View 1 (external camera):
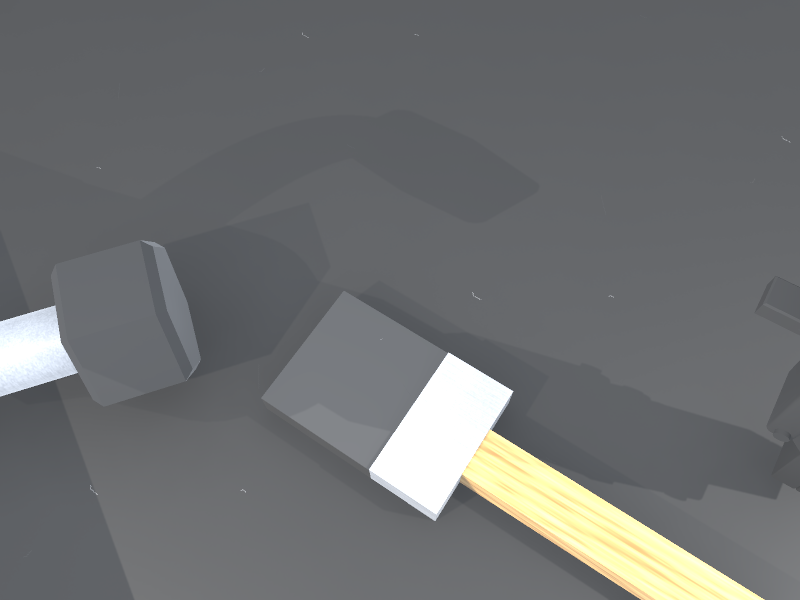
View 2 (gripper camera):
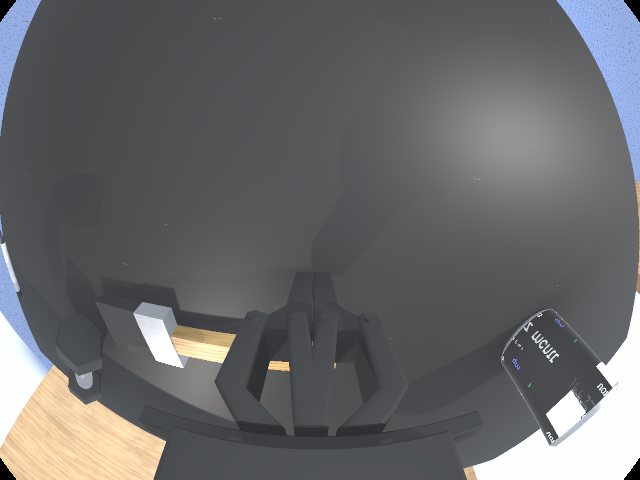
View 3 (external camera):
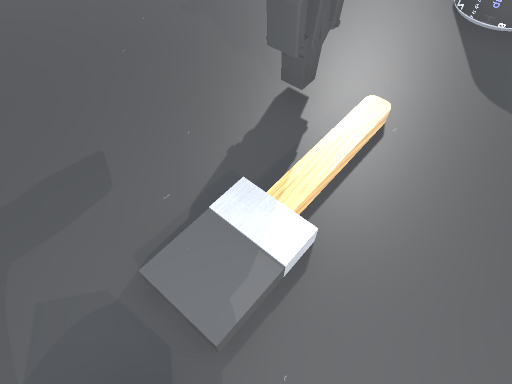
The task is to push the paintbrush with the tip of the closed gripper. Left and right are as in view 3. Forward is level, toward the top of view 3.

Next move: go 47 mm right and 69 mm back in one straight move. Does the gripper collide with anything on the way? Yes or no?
Yes
